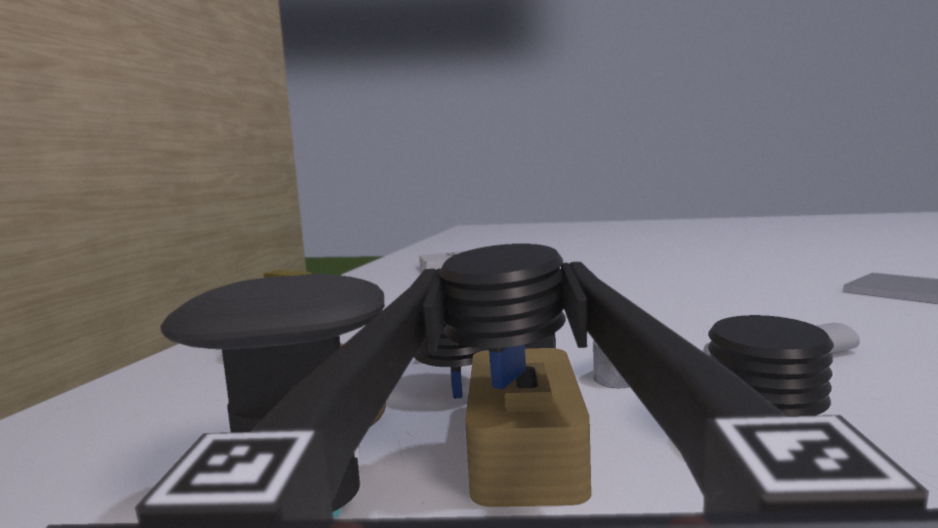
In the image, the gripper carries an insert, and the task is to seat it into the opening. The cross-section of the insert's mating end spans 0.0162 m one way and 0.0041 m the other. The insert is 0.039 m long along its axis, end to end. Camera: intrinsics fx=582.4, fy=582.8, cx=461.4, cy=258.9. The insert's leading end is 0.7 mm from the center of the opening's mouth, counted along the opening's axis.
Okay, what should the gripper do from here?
Swing the insert's top 4° further from the camera, pivoting on its tip. Turn it 30° anticlockwise, as seen from its top. Move the insert 5.2 mm to the right and 2.6 mm further from the camera. Then slide it straight in.

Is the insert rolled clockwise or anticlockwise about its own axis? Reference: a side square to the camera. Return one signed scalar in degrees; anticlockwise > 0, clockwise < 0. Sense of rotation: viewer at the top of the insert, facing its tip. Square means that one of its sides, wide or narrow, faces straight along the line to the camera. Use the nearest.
-30

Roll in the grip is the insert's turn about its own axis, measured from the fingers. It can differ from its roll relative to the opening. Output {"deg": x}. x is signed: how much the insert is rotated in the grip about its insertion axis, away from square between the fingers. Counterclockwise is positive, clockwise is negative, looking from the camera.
{"deg": -30}

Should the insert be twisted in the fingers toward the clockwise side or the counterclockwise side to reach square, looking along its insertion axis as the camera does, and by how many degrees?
the counterclockwise side, 30 degrees
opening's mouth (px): (526, 376)
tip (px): (509, 378)
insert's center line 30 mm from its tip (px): (502, 285)
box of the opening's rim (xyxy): [516, 366, 536, 387]
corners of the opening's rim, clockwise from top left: (516, 367), (533, 366), (536, 387), (518, 387)
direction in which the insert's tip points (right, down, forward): [0.08, 0.97, 0.23]
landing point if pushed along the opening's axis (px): (509, 380)
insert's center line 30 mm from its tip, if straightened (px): (505, 283)
